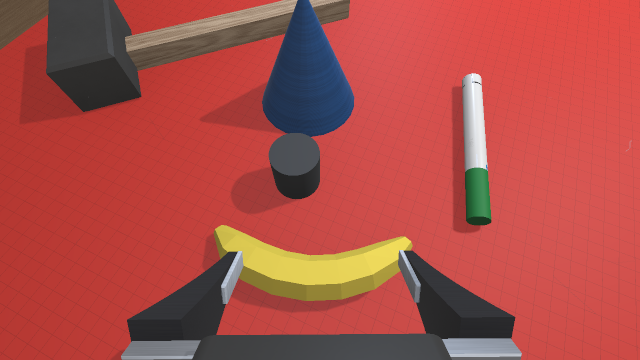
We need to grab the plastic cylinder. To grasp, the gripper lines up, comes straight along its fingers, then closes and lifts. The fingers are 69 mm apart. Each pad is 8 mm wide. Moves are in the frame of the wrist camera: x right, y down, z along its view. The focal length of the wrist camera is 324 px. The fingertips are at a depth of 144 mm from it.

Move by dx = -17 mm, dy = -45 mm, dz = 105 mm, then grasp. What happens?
It's held firmly, and lifts cleanly.

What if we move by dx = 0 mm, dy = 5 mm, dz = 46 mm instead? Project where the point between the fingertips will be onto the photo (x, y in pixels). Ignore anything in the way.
(320, 247)

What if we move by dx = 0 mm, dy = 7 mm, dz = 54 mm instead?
(320, 247)
